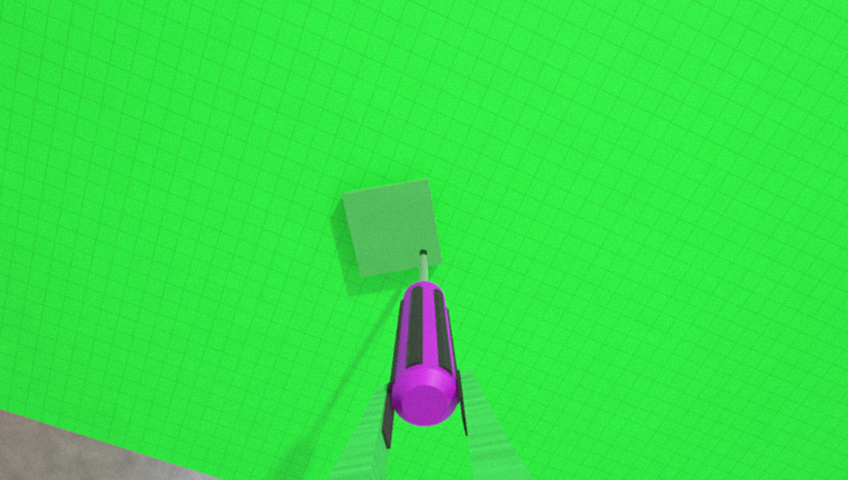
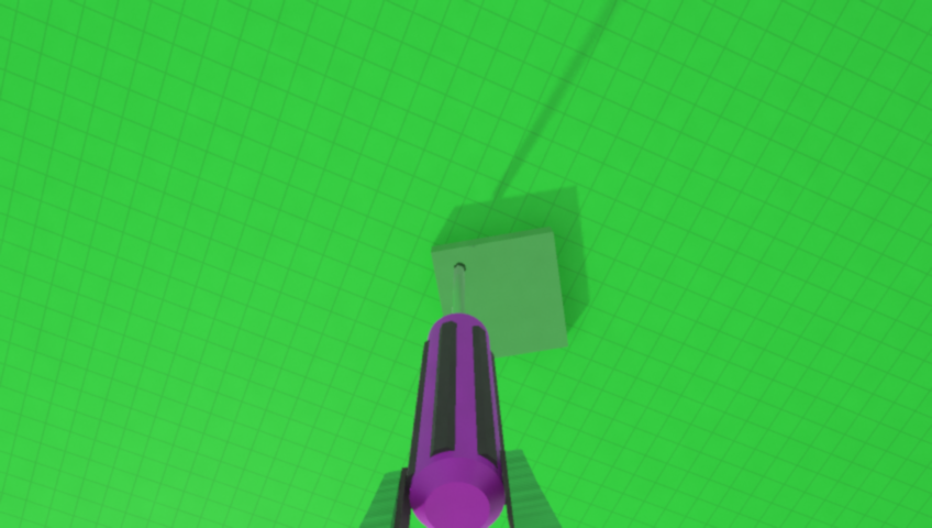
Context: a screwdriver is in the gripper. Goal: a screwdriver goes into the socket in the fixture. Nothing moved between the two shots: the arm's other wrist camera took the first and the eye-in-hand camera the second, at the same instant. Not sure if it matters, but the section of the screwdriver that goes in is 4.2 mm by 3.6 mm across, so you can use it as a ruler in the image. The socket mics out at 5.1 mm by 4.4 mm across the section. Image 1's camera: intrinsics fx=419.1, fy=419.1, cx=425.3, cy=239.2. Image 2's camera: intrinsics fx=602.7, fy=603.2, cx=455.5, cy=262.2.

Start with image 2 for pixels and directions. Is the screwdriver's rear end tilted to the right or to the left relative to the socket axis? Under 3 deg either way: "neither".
neither
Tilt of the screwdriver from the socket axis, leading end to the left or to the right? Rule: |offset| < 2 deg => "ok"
ok
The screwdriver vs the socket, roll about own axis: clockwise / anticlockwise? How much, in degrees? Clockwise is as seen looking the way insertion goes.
Anticlockwise, 2 deg
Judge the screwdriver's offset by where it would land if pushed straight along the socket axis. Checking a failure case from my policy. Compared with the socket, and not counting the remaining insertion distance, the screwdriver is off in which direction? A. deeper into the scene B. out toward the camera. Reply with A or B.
B
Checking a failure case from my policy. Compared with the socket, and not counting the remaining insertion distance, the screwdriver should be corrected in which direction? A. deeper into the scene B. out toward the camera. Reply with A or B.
A
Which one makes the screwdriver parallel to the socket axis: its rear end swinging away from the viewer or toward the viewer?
Toward
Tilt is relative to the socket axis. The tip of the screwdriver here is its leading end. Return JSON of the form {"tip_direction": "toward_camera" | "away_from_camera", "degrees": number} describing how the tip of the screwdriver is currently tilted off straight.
{"tip_direction": "toward_camera", "degrees": 2}
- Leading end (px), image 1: (423, 257)
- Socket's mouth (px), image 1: (422, 253)
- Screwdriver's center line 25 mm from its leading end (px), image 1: (423, 272)
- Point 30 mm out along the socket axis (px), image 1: (422, 271)
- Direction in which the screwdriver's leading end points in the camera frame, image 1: [-0.01, -0.25, 0.97]
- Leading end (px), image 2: (459, 270)
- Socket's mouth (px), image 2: (460, 268)
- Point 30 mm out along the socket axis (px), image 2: (460, 294)
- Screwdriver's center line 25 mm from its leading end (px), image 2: (458, 293)
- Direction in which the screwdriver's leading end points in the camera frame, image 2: [0.01, -0.32, 0.95]
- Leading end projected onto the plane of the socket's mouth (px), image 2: (459, 266)
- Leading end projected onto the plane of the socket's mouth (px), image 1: (423, 254)
